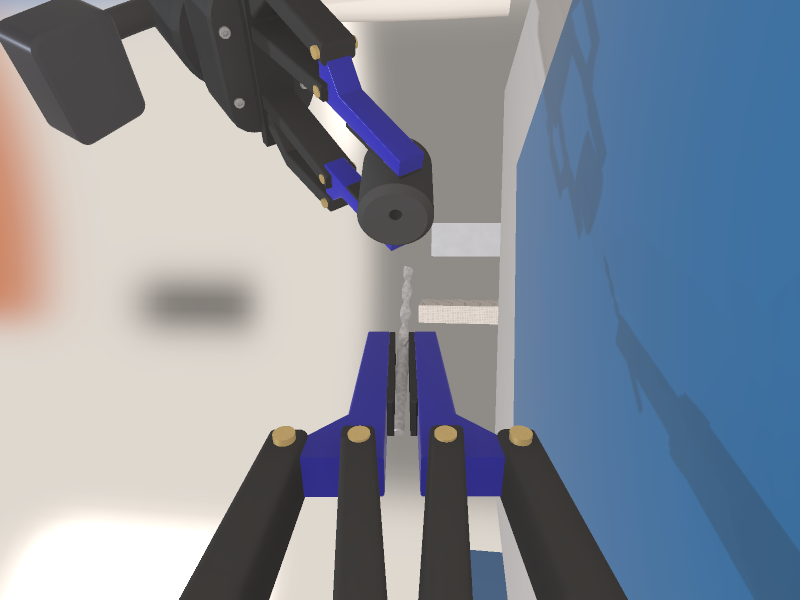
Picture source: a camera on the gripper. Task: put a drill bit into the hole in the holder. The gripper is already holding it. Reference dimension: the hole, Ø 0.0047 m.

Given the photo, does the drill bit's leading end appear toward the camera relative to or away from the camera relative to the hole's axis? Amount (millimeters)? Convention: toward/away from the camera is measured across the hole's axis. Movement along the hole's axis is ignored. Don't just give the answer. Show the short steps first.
Leading end at (408, 268), hole at (395, 215)
Gap along the axis ≈ 21.2 mm
Pushed straight in, it lands at (409, 228)
Its miss has a component of 12.6 px away from the camera
Scale that way ≈ 2.17 px/mm
Offset = 12.6 / 2.17 = 5.8 mm
So: 5.8 mm away
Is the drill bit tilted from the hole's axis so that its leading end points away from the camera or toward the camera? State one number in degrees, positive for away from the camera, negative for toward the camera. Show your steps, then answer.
If it were straight, the drill bit would be seen about 44° from end-on
It's seen about 47° from end-on
Its rear end leans 47 - 44 = 3° away from the camera, so its leading end points toward the camera
So: -3
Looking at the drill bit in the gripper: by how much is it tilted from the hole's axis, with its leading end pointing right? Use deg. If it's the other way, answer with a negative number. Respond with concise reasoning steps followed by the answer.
Leading end at (408, 268)
50 mm back along its center line: (399, 402)
If it were straight, that would be at (407, 398)
The difference has a component of 7.5 px left
At about 3.68 px/mm, that's 7.5 / 3.68 = 2.0 mm
Its rear end leans asin(2.0 / 50) = 2° that way, so its leading end points right
So: 2
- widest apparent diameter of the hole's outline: 13 px
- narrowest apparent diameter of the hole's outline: 10 px
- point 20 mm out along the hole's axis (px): (394, 253)
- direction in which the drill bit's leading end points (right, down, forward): [0.06, -0.78, 0.63]
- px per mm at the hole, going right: 2.8
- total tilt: 4°
